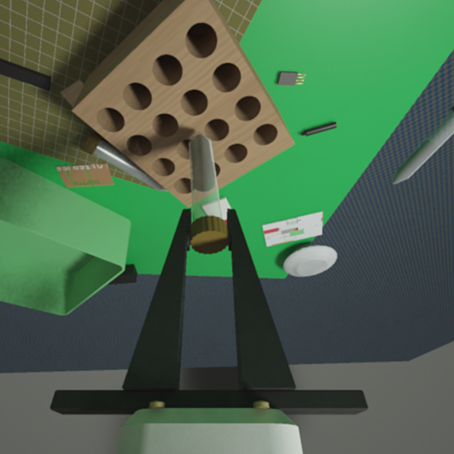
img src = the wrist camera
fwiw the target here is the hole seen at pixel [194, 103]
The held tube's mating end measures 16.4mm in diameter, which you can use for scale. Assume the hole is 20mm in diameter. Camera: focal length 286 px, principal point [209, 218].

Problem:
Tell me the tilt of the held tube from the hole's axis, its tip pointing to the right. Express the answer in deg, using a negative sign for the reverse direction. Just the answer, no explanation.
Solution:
0
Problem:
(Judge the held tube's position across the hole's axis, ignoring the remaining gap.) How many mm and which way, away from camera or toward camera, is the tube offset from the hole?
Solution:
21.2 mm away from the camera.
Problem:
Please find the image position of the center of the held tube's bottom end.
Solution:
[199, 133]
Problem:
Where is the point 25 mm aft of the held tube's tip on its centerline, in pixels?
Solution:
[200, 152]
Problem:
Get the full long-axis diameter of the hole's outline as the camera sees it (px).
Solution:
27
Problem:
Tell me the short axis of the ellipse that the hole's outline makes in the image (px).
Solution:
26
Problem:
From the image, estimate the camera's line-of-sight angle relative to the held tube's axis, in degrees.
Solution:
32
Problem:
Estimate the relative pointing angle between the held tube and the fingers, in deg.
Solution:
4
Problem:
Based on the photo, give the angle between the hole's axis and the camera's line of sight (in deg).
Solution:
26
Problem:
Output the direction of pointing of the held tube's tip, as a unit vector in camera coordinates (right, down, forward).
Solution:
[-0.08, -0.74, 0.67]
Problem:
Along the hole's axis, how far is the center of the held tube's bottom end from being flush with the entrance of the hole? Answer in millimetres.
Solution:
6.6 mm
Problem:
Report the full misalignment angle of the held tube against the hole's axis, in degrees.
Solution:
0
